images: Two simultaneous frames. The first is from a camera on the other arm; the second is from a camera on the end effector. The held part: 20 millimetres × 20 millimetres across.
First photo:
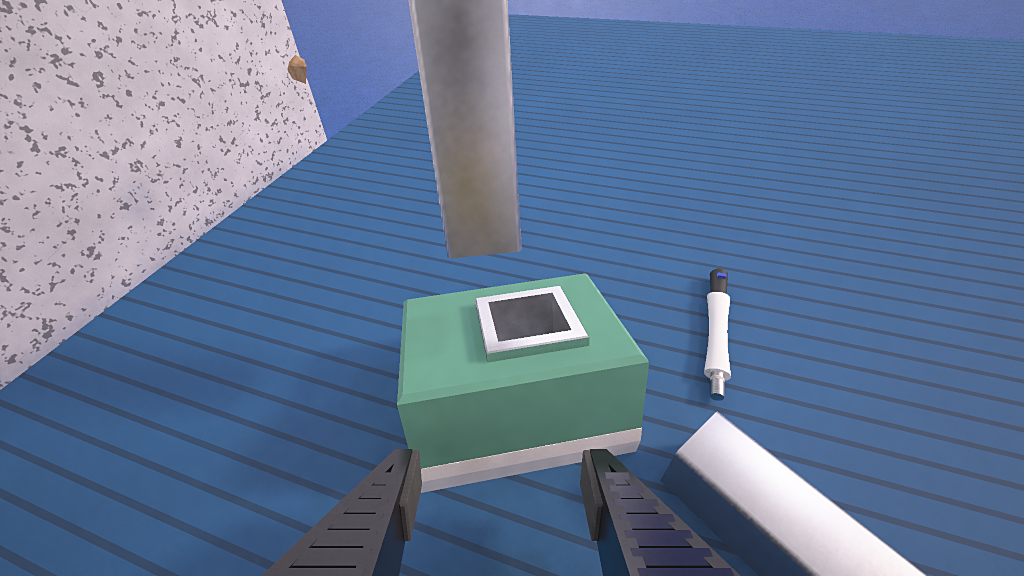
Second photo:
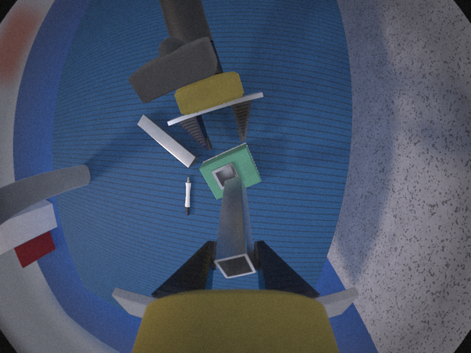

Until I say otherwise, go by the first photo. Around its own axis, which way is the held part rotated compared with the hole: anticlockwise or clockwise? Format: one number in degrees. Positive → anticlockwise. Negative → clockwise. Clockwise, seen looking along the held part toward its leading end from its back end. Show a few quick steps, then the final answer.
Across its leading end, its midline runs from [448, 243] to [518, 236]
Matched to the hole, that would run from [448, 244] to [517, 234]
So it's rolled about 5° clockwise
Answer: -5
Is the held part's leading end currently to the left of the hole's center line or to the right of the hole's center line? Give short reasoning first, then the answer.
Leading end at [483, 239], hole at [527, 315]
Gap along the axis ≈ 24.2 mm
Pushed straight in, it lands at [490, 310]
Its miss has a component of 36.3 px to the left
Scale that way ≈ 3.26 px/mm
Offset = 36.3 / 3.26 = 11.1 mm
Answer: left
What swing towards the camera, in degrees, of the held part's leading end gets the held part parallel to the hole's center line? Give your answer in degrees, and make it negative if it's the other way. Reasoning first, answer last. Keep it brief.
If it were straight, the held part would be seen about 66° from end-on
It's seen about 66° from end-on
Its back end leans 66 - 66 = 0°
Answer: 0
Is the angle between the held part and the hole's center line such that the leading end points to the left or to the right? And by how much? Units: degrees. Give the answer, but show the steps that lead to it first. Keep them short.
Leading end at [483, 239]
50 mm back along its center line: [462, 39]
If it were straight, that would be at [462, 39]
The difference has a component of 0.0 px to the right
At about 4.4 px/mm, that's 0.0 / 4.4 = 0.0 mm
Its back end leans asin(0.0 / 50) = 0° that way
Answer: 0 deg
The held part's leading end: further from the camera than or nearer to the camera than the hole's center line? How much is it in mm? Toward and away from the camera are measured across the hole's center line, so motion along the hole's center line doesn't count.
further, 4.2 mm
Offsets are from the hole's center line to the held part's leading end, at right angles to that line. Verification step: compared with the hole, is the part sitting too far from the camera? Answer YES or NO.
YES
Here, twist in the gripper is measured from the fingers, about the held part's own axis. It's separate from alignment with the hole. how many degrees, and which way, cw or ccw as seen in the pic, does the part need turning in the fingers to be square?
20° cw
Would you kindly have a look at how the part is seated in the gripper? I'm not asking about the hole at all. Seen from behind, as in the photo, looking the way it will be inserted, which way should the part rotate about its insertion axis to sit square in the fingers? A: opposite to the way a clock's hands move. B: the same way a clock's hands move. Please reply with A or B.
B
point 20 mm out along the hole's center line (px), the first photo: [524, 256]
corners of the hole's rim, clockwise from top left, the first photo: [488, 302], [552, 292], [571, 330], [498, 341]
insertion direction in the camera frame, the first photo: [0.07, 0.87, 0.49]
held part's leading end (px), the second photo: [235, 185]
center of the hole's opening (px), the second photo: [226, 177]
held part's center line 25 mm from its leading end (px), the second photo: [235, 196]
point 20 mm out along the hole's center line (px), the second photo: [225, 183]
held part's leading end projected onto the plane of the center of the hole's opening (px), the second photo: [235, 177]
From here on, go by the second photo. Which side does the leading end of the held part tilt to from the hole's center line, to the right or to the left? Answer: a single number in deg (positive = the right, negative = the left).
0
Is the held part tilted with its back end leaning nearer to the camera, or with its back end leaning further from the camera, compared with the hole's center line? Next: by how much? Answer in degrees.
0 deg
